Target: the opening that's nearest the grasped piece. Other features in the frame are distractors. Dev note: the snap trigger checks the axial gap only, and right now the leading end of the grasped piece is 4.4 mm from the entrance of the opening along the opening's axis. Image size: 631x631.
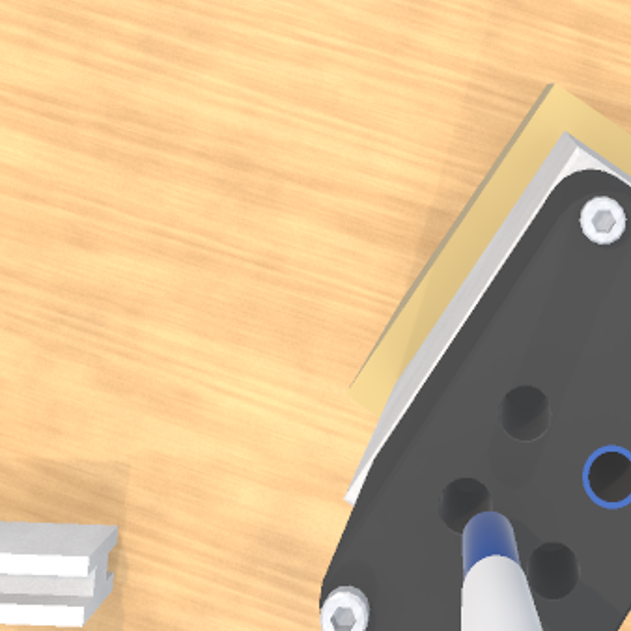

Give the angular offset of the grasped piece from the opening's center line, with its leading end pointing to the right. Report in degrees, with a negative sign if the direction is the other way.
-6
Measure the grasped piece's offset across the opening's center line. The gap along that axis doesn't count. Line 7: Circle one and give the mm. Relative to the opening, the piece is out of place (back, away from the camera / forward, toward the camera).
Back, away from the camera, 1.9 mm
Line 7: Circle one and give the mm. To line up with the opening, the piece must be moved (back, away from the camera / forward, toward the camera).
Forward, toward the camera, 1.9 mm
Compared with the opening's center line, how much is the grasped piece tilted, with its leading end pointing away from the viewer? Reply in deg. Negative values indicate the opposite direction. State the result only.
+1
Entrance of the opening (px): (465, 506)
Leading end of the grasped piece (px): (487, 538)
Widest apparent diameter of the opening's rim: 56 px
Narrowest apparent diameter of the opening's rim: 52 px
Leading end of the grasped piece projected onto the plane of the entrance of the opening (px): (489, 523)
